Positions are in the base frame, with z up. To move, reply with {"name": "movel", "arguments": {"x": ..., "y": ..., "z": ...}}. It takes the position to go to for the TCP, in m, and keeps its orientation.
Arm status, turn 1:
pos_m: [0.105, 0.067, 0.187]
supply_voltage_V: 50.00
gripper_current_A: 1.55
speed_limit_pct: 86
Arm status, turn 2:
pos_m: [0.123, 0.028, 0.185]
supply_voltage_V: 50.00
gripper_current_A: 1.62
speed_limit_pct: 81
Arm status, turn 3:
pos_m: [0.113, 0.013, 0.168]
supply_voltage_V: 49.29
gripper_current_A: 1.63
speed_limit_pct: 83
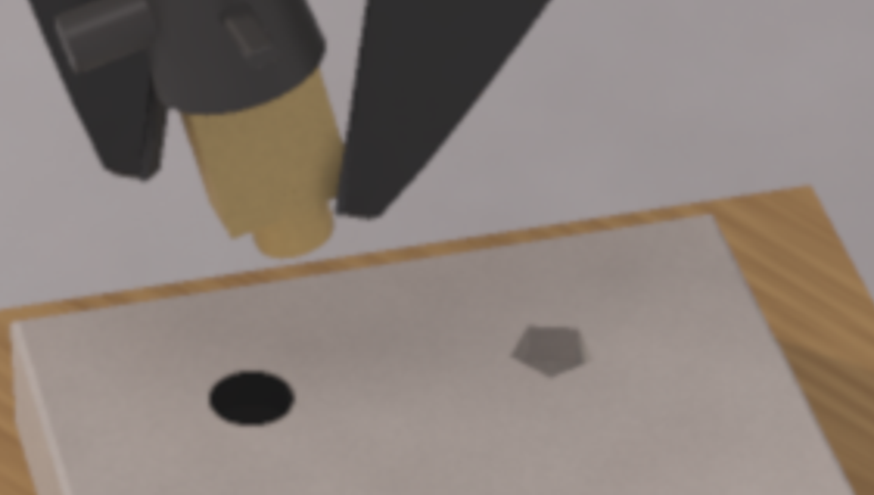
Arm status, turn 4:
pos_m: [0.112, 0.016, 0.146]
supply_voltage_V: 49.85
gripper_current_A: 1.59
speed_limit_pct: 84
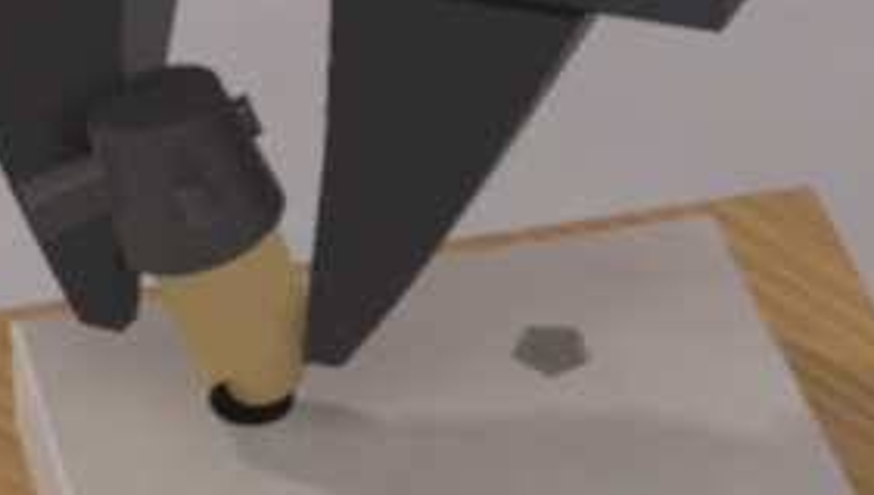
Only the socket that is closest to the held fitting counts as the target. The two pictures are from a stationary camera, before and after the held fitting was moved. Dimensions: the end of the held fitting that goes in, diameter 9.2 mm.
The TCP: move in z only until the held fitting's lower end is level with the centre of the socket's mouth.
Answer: {"name": "movel", "arguments": {"x": 0.112, "y": 0.016, "z": 0.142}}
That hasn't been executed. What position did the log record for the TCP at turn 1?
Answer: [0.105, 0.067, 0.187]
